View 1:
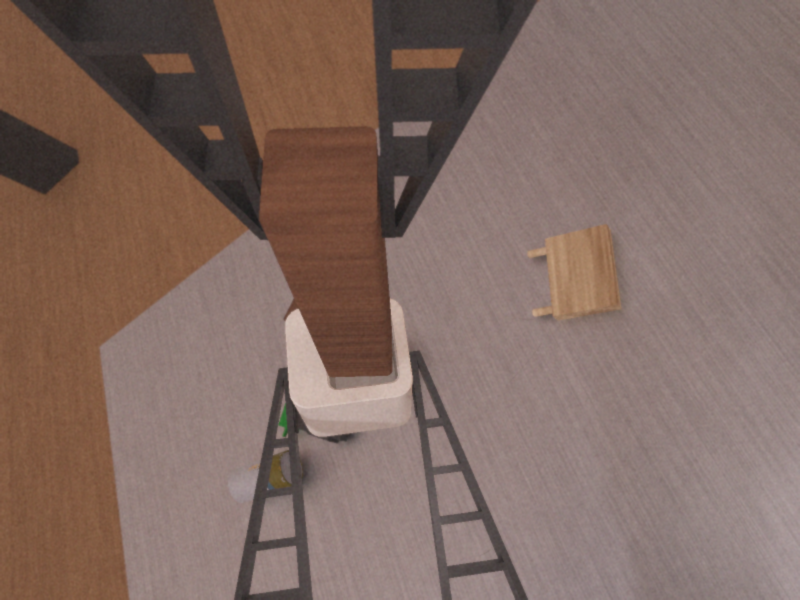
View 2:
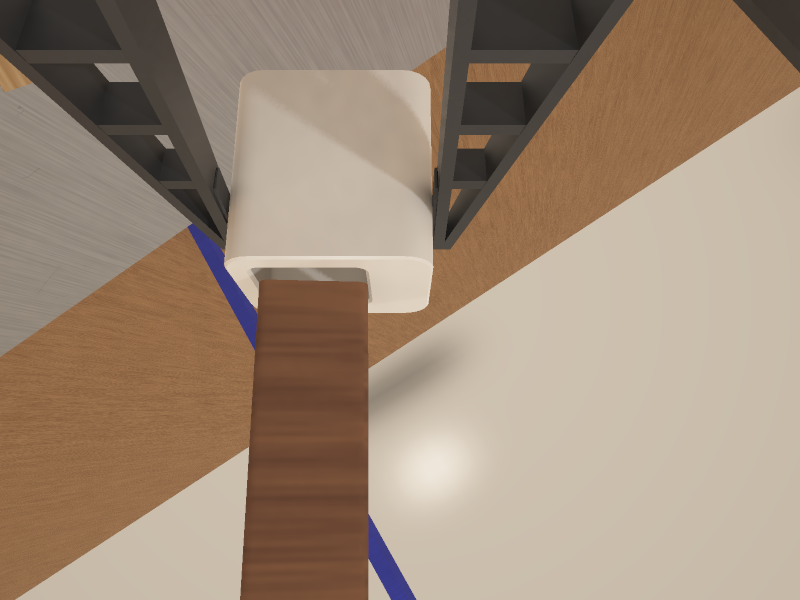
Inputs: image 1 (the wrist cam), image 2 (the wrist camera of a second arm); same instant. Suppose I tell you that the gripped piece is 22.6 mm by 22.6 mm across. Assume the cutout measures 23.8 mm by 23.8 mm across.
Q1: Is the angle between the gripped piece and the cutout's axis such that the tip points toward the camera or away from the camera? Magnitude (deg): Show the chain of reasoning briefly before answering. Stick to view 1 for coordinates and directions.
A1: Tip at (359, 345)
50 mm back along its center line: (346, 289)
If it were straight, that would be at (349, 282)
The difference has a component of 5.9 px toward the camera
At about 3.22 px/mm, that's 5.9 / 3.22 = 1.8 mm
Its back end leans asin(1.8 / 50) = 2° that way, so its tip points away from the camera
Final answer: away, 2°

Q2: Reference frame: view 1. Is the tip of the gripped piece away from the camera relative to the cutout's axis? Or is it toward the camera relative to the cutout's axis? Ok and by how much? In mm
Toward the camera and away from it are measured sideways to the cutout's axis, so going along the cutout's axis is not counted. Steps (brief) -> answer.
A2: View 1: tip at (359, 345), cutout at (360, 352)
View 2: tip at (314, 299), cutout at (313, 287)
Let g be the gap along the axis, d the offset away from view 1's camera, and s the offset to the right in view 1
s ≈ 0.0 mm
In view 1 it looks 2.5 mm out along the axis: 0.35 g + 0.94 d = 2.5
In view 2 it looks 2.6 mm out along the axis: 0.95 g + 0.31 d + 0.06 s = 2.6
Solving: g = 2.1 mm, d = 1.9 mm
Final answer: away, 1.9 mm

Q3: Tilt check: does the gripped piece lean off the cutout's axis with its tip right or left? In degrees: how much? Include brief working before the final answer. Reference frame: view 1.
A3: Tip at (359, 345)
50 mm back along its center line: (346, 289)
If it were straight, that would be at (349, 282)
The difference has a component of 3.6 px left
At about 3.59 px/mm, that's 3.6 / 3.59 = 1.0 mm
Its back end leans asin(1.0 / 50) = 1° that way, so its tip points right
Final answer: right, 1°

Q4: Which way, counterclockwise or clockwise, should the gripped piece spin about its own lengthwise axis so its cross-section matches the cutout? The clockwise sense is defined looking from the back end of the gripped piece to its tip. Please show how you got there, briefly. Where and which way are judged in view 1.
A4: Across its tip, its midline runs from (327, 346) to (392, 344)
Matched to the cutout, that would run from (327, 349) to (391, 341)
So it's rolled about 6° clockwise
Final answer: counterclockwise
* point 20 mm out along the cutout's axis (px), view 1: (357, 331)
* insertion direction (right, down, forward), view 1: [0.00, 0.41, 0.91]
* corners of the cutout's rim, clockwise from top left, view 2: (247, 268), (364, 268), (370, 303), (270, 303)
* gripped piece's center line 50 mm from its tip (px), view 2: (307, 538)
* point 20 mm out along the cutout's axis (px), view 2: (309, 377)
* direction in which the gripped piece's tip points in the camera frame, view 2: [-0.02, -0.94, 0.34]
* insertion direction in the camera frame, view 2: [0.00, -0.95, 0.31]
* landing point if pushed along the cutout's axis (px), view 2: (315, 290)
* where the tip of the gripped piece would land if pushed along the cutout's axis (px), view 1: (360, 347)

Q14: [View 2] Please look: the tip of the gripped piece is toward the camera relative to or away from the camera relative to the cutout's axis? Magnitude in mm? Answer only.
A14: away, 1.8 mm
